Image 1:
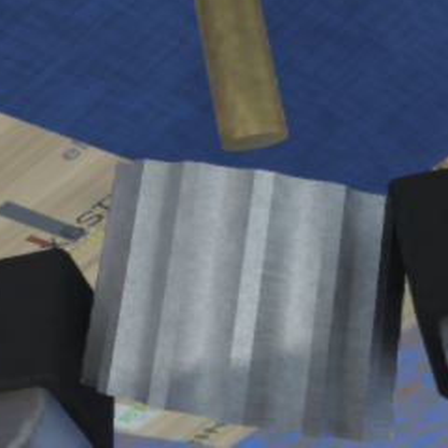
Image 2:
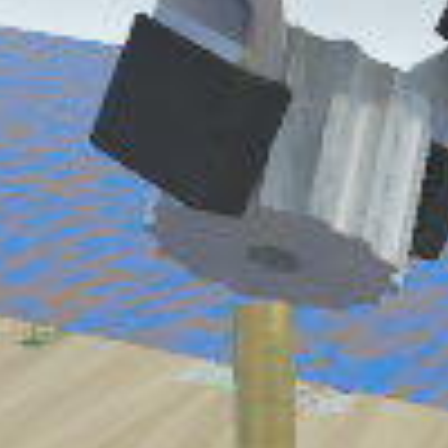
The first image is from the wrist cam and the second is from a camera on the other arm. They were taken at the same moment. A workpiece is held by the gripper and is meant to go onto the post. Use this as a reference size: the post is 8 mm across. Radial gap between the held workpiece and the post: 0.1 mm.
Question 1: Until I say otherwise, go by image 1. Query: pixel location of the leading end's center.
(261, 189)
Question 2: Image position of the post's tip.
(255, 141)
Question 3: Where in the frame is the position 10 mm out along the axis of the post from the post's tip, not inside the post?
(271, 226)
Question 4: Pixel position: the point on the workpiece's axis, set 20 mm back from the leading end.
(237, 371)
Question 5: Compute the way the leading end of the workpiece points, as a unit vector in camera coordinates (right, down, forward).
[0.16, -0.95, 0.27]
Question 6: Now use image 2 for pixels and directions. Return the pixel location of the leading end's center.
(274, 259)
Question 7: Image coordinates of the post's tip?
(264, 305)
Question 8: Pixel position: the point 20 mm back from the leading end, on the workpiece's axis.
(304, 123)
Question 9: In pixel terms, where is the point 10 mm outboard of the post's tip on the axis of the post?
(264, 228)
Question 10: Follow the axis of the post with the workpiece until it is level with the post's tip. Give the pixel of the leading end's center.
(274, 304)
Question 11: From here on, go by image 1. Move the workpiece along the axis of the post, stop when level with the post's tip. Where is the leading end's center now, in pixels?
(251, 139)
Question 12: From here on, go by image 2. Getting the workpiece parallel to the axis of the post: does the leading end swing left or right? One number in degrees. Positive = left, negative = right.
-12
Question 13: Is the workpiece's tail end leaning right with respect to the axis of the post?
yes
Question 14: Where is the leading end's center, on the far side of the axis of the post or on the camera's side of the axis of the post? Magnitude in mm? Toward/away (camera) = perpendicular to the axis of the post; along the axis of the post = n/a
camera's side, 0.8 mm
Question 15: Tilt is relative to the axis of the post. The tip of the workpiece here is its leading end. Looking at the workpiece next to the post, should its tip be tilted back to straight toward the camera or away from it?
Its tip should be tilted back away from the camera.
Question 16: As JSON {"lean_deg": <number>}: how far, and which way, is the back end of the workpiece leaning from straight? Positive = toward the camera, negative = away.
{"lean_deg": -15}
